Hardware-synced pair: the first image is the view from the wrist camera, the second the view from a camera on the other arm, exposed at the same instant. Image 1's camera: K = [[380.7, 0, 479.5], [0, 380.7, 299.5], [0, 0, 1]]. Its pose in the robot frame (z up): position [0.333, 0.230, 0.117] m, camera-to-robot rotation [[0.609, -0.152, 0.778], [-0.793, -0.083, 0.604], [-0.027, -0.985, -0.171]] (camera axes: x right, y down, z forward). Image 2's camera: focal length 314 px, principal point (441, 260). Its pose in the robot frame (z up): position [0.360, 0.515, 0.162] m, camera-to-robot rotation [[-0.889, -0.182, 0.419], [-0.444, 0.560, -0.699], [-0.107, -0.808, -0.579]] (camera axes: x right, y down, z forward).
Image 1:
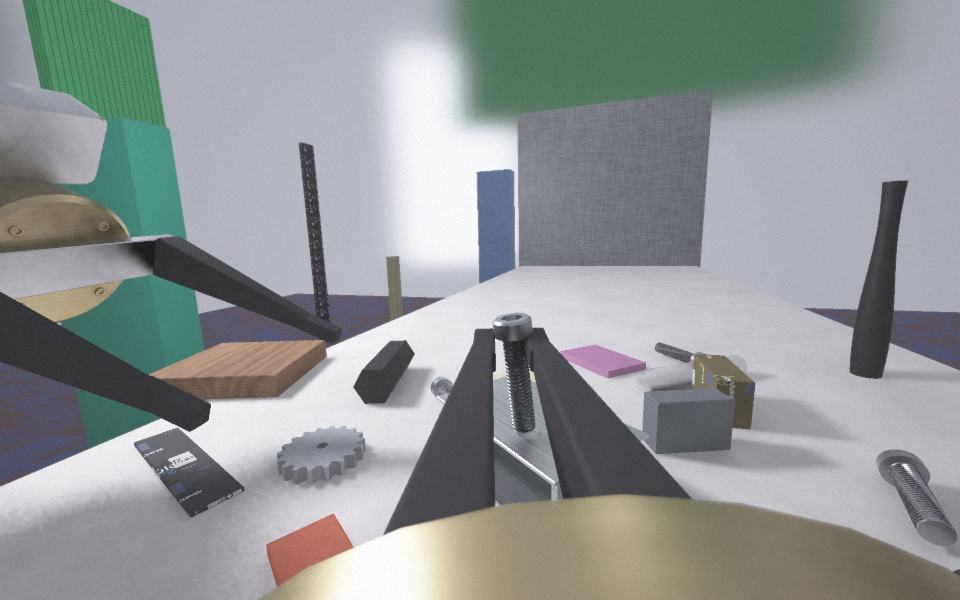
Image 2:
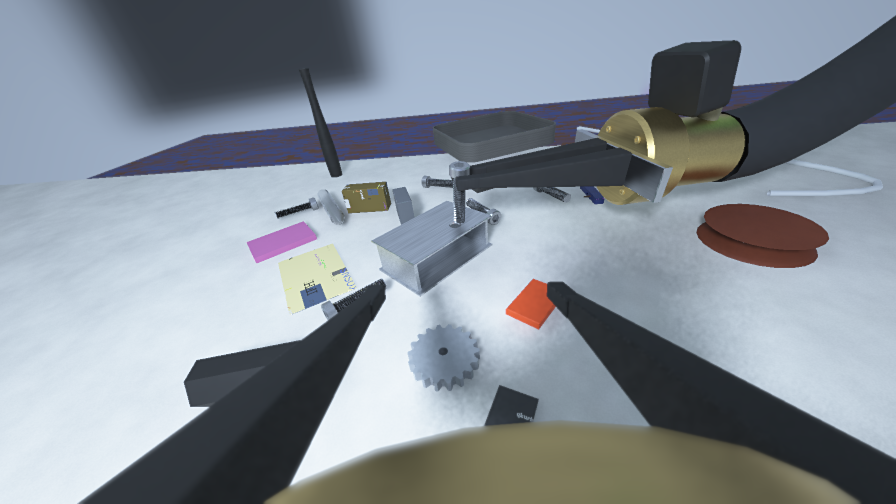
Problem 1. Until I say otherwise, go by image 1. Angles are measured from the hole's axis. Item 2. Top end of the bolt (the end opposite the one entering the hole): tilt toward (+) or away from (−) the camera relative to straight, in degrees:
4°
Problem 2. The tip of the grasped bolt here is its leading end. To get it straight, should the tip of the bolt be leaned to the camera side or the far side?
Lean it 4° to the camera side.
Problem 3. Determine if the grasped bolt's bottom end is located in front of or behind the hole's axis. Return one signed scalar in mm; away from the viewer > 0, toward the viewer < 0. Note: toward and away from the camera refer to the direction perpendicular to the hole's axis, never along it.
-3.4
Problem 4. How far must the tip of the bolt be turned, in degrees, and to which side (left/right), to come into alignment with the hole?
5 degrees, left
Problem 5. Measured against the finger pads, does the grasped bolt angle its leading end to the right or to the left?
Right
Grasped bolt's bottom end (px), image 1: (524, 427)
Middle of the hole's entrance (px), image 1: (529, 432)
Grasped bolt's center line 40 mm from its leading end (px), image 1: (514, 339)
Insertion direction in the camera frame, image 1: [0.03, 0.98, 0.17]
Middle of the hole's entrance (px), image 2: (455, 224)
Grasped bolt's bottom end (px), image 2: (459, 221)
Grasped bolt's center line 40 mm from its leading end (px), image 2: (459, 176)
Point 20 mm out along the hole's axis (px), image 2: (453, 203)
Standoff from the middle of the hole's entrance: 4.1 mm
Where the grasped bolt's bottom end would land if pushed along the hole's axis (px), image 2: (459, 225)
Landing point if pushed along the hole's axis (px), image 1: (524, 436)
